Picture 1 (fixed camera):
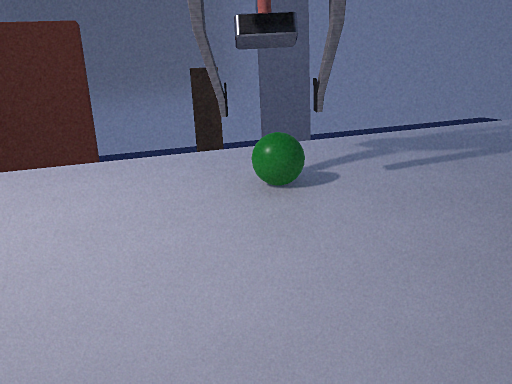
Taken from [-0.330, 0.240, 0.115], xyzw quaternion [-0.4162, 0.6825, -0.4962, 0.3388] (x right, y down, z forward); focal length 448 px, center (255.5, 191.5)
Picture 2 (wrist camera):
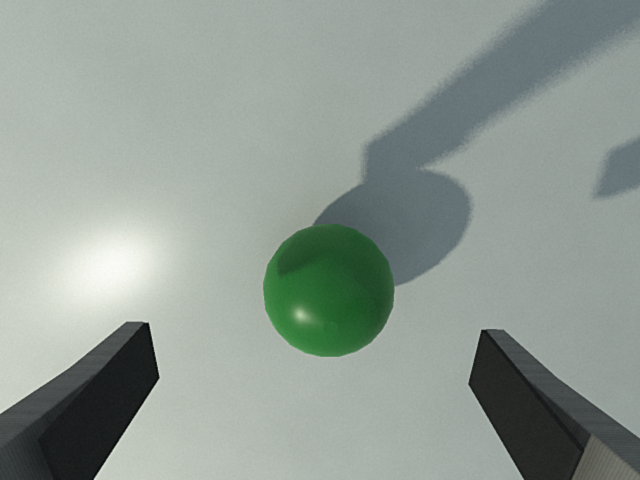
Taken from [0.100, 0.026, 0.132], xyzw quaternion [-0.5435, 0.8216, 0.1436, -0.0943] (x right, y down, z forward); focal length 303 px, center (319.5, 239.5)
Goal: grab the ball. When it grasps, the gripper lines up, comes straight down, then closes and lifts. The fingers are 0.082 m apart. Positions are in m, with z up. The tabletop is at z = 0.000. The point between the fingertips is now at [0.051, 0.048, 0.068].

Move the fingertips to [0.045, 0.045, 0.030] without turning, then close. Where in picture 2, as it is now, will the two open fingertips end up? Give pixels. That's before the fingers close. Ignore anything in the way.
[222, 292] and [437, 297]

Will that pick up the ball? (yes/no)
yes
